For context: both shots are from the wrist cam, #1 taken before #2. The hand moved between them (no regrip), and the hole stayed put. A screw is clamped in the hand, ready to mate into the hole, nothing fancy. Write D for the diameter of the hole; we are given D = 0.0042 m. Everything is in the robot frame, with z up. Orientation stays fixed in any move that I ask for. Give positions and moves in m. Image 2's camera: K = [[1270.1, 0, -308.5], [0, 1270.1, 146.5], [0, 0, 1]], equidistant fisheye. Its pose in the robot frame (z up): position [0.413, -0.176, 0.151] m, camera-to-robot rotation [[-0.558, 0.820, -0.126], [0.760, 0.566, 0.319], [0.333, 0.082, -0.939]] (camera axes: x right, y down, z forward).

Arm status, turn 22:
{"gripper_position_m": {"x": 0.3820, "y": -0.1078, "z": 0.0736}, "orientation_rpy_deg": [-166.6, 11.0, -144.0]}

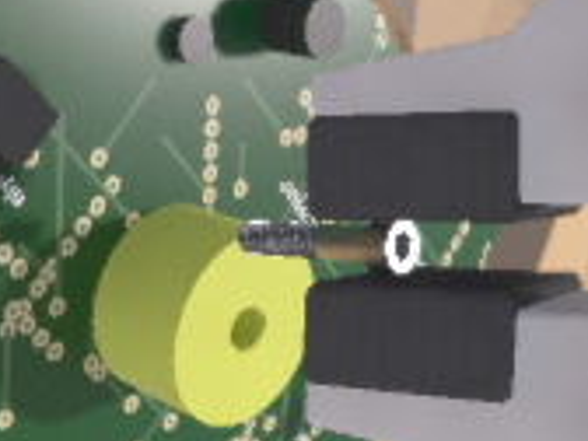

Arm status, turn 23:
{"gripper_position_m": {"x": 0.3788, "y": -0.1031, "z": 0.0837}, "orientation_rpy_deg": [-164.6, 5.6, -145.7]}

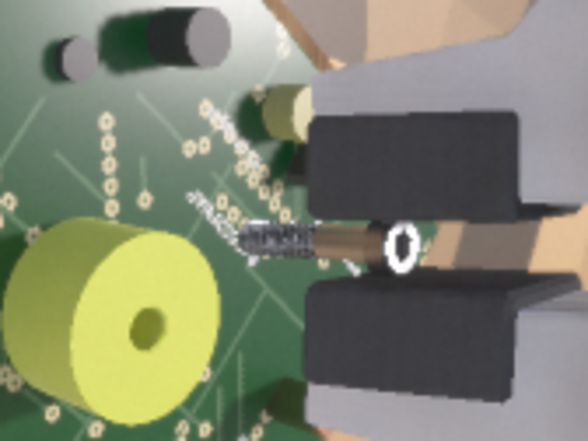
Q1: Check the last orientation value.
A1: [-164.6, 5.6, -145.7]

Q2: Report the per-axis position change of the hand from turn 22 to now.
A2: {"x": -0.0032, "y": 0.0047, "z": 0.0101}

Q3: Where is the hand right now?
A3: {"x": 0.3788, "y": -0.1031, "z": 0.0837}

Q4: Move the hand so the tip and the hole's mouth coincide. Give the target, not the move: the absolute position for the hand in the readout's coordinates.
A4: {"x": 0.3880, "y": -0.0978, "z": 0.0719}

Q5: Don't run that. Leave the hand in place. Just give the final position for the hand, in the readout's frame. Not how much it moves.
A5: {"x": 0.3788, "y": -0.1031, "z": 0.0837}
